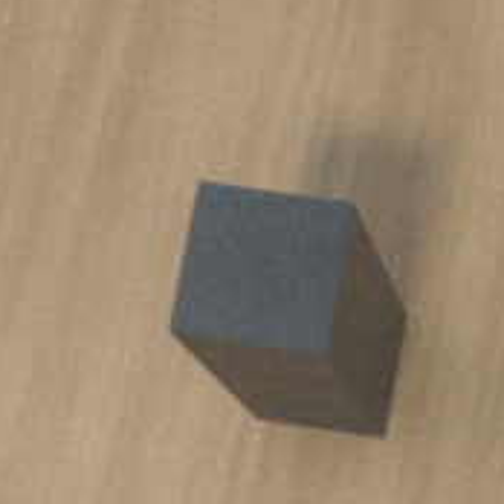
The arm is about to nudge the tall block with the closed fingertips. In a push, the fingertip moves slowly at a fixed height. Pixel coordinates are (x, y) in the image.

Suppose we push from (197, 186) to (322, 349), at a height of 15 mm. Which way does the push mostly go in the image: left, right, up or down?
down

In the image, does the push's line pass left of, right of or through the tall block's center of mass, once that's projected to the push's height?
Through it

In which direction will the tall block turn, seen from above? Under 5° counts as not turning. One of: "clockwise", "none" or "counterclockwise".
none
